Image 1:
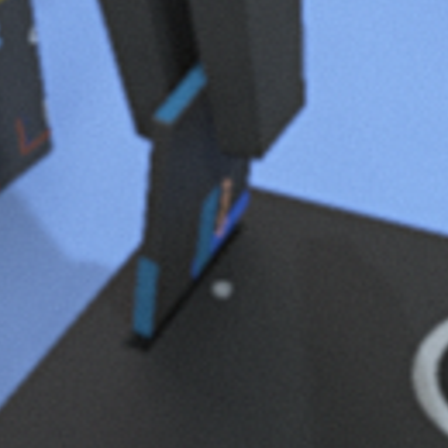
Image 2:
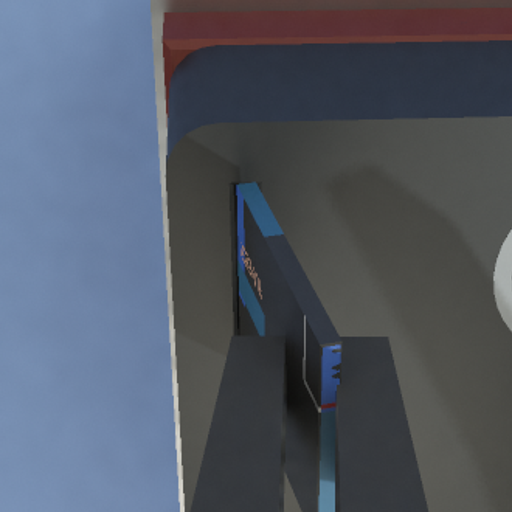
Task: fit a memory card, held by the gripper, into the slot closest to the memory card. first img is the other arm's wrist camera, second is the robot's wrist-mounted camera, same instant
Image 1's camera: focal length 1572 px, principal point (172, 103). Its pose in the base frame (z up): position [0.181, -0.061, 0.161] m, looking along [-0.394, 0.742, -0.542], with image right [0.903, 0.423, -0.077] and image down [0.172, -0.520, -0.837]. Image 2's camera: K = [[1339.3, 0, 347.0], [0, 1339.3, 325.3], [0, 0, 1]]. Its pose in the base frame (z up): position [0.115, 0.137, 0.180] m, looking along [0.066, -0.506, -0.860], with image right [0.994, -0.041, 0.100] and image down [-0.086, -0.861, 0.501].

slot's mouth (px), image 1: (187, 280)
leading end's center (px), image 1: (192, 265)
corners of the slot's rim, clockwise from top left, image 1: (225, 218), (243, 223), (145, 349), (125, 343)
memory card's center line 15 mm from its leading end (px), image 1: (203, 173)
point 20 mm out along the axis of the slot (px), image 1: (173, 137)
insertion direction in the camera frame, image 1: [0.08, 0.84, 0.54]
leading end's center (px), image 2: (247, 277)
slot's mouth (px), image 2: (247, 284)
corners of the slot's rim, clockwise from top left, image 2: (233, 186), (256, 186), (260, 374), (239, 375)
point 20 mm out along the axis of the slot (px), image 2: (254, 377)
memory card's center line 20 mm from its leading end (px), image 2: (294, 377)
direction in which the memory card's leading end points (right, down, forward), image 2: [-0.30, -0.54, 0.79]
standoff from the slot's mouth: 1 mm
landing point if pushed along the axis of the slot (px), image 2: (246, 272)
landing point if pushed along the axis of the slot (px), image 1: (192, 272)
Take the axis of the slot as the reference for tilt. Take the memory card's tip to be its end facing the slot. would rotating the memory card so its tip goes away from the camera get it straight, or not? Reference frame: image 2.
yes
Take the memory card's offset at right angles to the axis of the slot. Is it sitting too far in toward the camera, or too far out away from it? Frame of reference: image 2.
Too far in toward the camera
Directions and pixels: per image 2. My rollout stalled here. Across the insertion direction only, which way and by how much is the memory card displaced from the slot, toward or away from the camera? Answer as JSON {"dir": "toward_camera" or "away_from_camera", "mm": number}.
{"dir": "toward_camera", "mm": 2}
